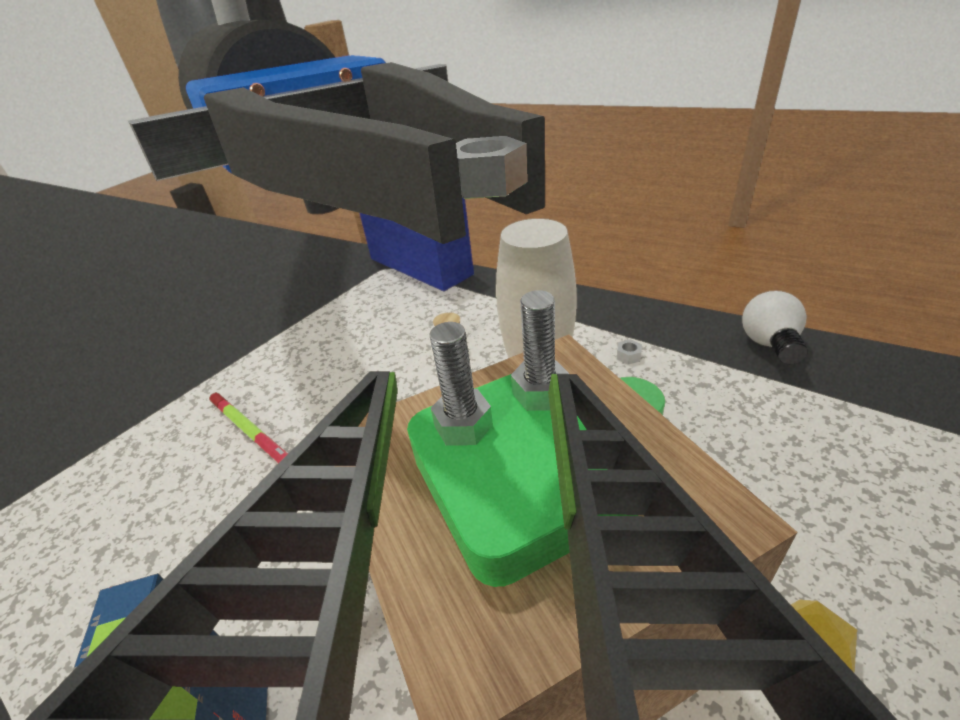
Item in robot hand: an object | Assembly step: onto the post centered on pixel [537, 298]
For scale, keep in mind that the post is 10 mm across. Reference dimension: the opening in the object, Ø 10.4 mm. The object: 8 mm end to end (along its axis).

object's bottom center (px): (486,185)
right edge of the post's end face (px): (554,297)
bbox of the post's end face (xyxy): [520, 289, 554, 308]
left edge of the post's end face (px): (520,300)
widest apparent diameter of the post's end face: 34 px
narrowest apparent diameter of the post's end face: 18 px
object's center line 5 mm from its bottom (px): (484,163)
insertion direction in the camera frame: [0.10, 0.78, 0.62]
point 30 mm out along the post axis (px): (533,194)
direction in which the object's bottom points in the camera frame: [0.09, 0.80, 0.60]
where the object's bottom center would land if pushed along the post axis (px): (498,317)
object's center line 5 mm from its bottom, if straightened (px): (484,163)
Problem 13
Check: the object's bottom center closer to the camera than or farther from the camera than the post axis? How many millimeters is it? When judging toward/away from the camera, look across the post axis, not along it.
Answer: closer, 8.3 mm
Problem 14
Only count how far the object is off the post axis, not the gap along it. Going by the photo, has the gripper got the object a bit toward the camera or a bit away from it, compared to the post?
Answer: A bit toward the camera, 8.3 mm.
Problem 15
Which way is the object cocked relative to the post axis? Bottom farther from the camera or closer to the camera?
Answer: closer
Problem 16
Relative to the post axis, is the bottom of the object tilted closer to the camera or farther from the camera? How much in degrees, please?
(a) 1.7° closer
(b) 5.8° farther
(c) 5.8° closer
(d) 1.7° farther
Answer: a
